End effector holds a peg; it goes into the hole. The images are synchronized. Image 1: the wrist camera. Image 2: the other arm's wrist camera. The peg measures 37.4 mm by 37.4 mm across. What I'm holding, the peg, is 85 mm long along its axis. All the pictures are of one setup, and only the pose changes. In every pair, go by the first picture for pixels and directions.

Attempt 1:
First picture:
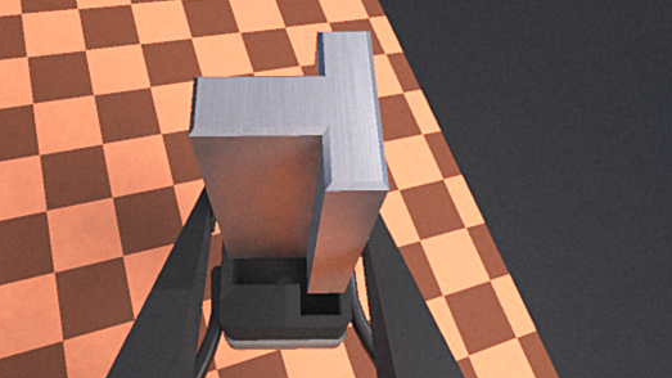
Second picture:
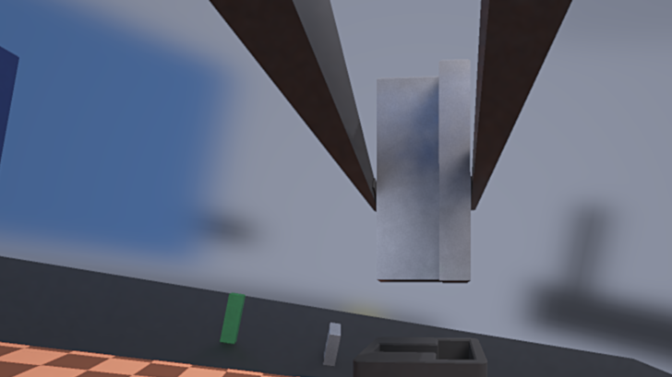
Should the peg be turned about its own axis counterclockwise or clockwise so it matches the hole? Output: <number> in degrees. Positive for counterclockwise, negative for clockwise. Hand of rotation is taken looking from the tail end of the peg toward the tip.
0.0
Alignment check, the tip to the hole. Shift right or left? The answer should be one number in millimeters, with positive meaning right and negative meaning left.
-0.1
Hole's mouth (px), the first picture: (284, 261)

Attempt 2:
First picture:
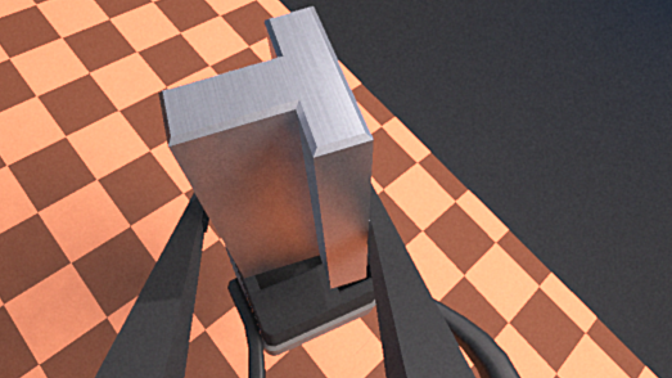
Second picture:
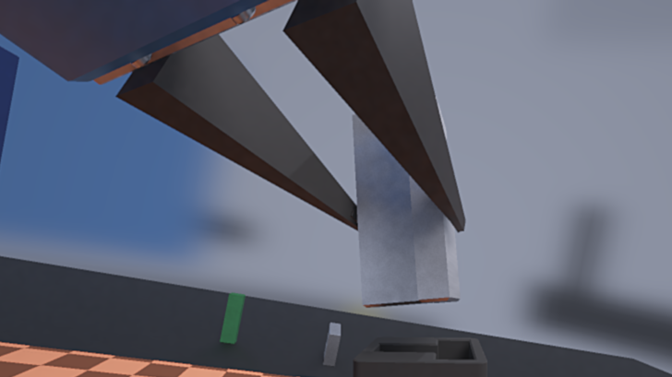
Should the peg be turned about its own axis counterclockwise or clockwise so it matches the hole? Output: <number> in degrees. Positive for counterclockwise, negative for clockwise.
+7.4
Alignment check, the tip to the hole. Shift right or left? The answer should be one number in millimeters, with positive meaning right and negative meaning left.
+3.1
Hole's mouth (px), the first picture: (302, 246)
